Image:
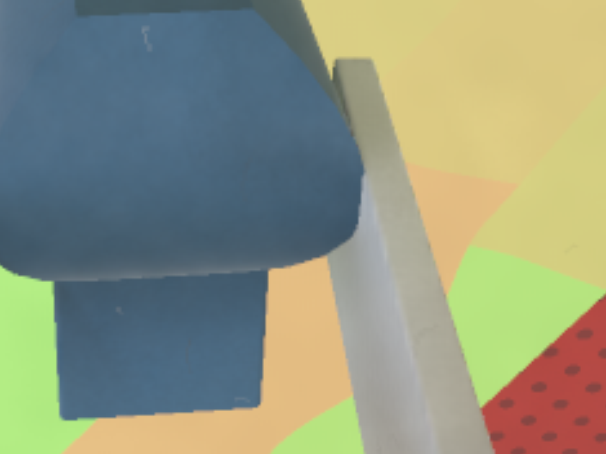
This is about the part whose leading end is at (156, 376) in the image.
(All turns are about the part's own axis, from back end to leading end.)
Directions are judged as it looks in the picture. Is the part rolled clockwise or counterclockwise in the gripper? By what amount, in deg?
counterclockwise, 4.8°

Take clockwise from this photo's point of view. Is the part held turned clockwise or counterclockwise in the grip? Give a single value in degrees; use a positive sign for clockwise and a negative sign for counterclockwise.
-4.8
